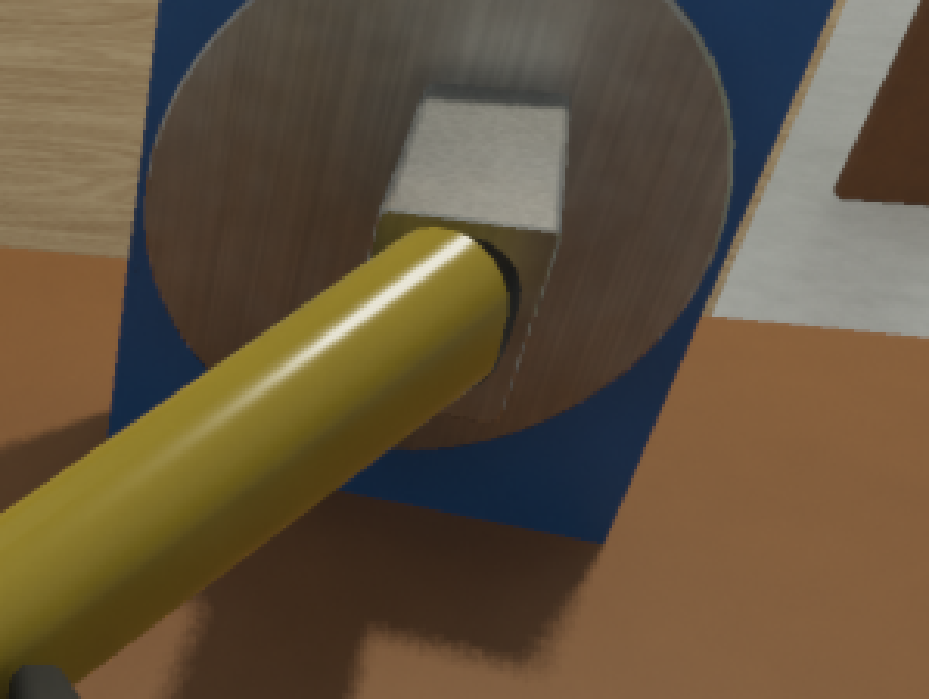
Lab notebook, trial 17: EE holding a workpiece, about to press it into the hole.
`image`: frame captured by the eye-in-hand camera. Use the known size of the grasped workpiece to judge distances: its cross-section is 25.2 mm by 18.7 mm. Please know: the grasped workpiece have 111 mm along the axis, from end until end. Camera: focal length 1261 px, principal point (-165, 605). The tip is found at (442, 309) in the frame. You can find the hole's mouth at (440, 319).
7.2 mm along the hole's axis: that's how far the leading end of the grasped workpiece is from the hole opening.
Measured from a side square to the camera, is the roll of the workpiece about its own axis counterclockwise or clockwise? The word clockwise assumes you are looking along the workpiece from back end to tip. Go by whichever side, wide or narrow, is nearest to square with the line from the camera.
counterclockwise

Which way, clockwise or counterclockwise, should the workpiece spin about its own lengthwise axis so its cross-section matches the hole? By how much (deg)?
clockwise, 0.9°

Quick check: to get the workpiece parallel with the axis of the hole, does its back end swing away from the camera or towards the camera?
towards

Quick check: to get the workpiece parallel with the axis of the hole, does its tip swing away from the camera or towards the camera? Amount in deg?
away, 14.9°

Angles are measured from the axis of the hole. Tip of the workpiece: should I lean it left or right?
Left.

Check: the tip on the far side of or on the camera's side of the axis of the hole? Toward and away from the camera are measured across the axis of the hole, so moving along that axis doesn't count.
camera's side

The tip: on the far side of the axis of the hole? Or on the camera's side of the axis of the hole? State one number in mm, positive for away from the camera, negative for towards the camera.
-5

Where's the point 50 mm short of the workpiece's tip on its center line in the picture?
(182, 496)

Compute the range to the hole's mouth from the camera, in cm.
20.8 cm

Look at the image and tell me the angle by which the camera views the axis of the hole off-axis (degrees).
23.5°

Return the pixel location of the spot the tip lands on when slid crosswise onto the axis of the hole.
(435, 340)

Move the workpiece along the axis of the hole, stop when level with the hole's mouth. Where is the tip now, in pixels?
(446, 289)
